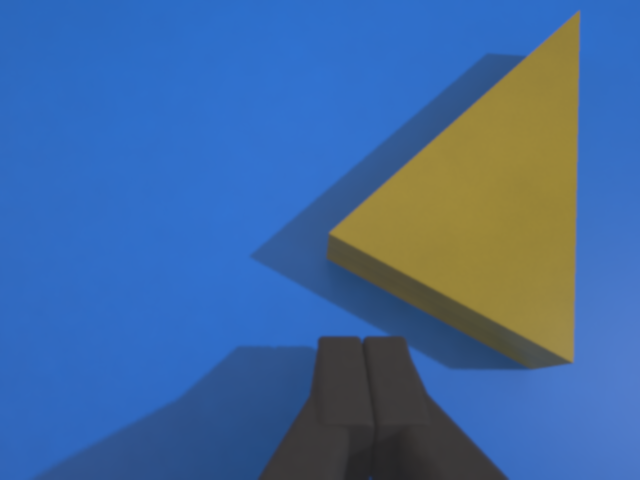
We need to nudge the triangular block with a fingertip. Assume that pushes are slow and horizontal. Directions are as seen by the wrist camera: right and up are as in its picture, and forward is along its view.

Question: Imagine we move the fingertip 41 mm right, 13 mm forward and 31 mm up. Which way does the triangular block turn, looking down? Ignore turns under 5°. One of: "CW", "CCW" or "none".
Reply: CCW
